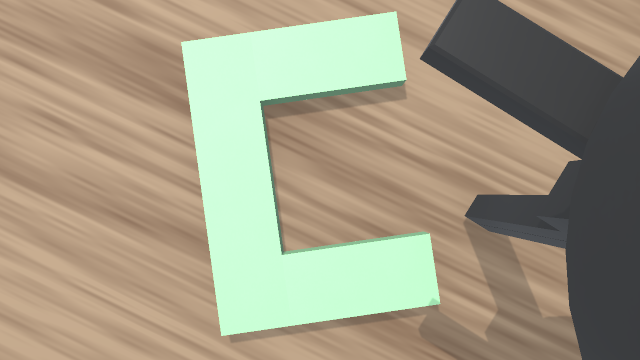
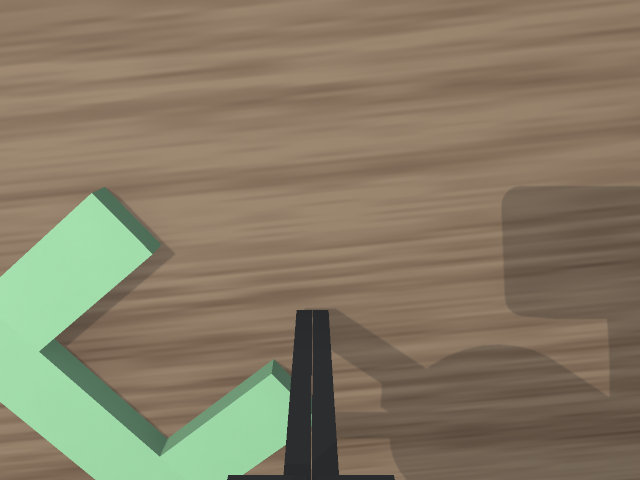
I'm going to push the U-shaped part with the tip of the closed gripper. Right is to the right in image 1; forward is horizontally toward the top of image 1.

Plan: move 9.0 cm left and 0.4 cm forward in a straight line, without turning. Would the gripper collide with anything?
Yes.
